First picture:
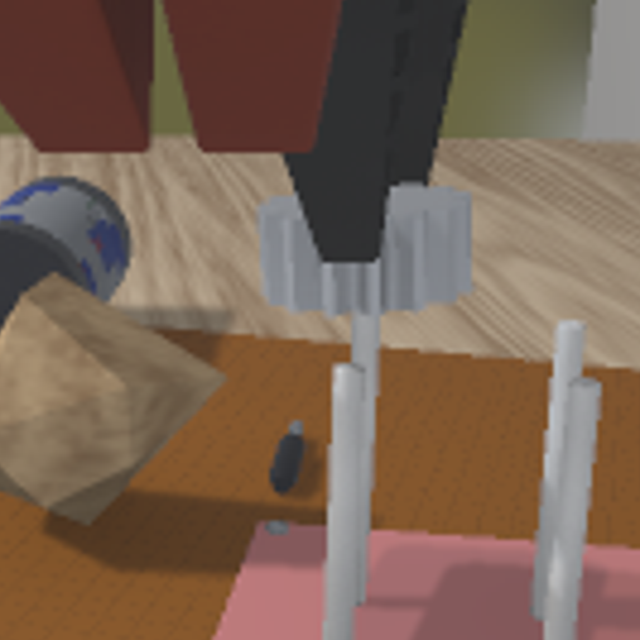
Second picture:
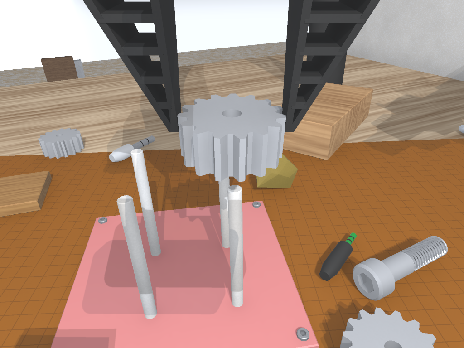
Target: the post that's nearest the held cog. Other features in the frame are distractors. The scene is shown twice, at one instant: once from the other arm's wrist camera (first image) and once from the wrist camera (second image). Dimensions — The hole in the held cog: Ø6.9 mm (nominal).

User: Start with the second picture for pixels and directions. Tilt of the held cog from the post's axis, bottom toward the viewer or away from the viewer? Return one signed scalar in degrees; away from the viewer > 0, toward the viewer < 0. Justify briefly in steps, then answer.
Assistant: If it were straight, the held cog would be seen about 64° from end-on
It's seen about 59° from end-on
Its tail end leans 64 - 59 = 5° toward the viewer, so its bottom points away from the viewer
So: 5

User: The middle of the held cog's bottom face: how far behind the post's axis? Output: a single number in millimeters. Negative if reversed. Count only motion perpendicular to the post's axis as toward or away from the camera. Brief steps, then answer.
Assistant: The second picture: bottom at [231, 152], post at [234, 188]
The first picture: bottom at [367, 290], post at [350, 367]
Let g be the gap along the axis, d the offset away from the second picture's camera, and s the offset to the right in the second picture
s ≈ -0.8 mm
In the second picture it looks 13.4 mm out along the axis: 0.84 g + 0.54 d = 13.4
In the first picture it looks 2.5 mm across the axis (right is positive): 0.98 d - 0.2 s = 2.5
Solving: g = 14.4 mm, d = 2.4 mm
So: 2.4

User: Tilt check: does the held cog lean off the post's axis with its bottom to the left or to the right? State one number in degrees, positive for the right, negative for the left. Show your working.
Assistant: Bottom at [231, 152]
10 mm back along its center line: [231, 128]
If it were straight, that would be at [231, 127]
The difference has a component of 0.7 px to the right
At about 2.79 px/mm, that's 0.7 / 2.79 = 0.3 mm
Its tail end leans asin(0.3 / 10) = 2° that way, so its bottom points to the left
So: -2
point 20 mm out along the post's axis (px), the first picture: [354, 258]
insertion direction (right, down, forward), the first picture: [-0.03, 0.94, 0.35]
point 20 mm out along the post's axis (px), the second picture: [233, 141]
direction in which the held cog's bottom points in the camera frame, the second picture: [0.00, 0.82, 0.58]
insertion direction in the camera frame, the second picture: [0.02, 0.86, 0.51]
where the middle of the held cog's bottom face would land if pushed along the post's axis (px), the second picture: [232, 185]
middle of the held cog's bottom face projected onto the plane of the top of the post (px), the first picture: [364, 367]

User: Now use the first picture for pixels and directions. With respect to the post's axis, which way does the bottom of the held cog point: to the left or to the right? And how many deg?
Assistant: right, 5°

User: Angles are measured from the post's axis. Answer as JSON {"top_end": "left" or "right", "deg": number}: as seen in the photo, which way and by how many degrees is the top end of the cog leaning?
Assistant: {"top_end": "left", "deg": 5}

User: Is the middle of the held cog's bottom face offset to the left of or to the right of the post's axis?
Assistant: right

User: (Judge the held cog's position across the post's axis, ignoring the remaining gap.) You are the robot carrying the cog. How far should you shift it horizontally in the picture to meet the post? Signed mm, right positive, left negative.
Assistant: -2.5 mm
